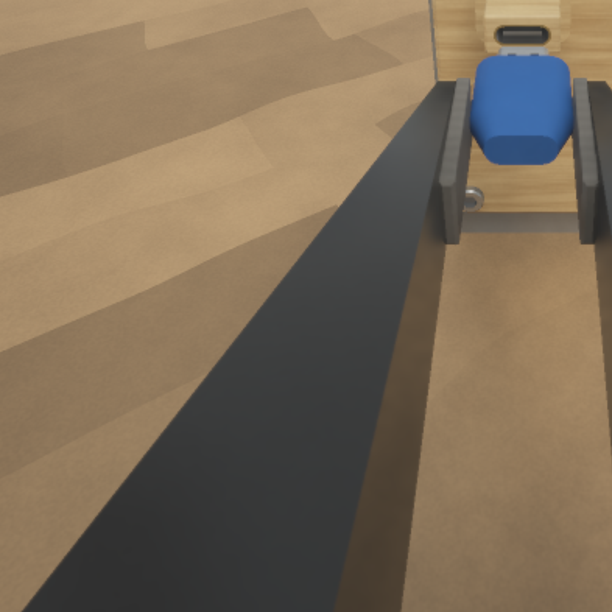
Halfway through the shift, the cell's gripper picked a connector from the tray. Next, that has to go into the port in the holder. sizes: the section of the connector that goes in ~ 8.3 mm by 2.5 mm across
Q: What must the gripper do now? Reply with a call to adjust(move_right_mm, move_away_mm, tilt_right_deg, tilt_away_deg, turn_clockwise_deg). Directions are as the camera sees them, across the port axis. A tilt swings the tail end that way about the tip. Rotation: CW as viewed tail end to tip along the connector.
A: adjust(-0.3, 0.0, 0, 0, 0)
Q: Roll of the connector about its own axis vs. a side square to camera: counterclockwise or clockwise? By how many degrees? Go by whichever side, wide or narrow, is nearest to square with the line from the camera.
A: counterclockwise, 2°
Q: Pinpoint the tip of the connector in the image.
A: (523, 52)
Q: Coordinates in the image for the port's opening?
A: (522, 35)
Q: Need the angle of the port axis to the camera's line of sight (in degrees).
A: 27°
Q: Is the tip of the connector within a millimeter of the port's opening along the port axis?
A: no
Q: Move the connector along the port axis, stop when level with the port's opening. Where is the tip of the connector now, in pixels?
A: (523, 35)
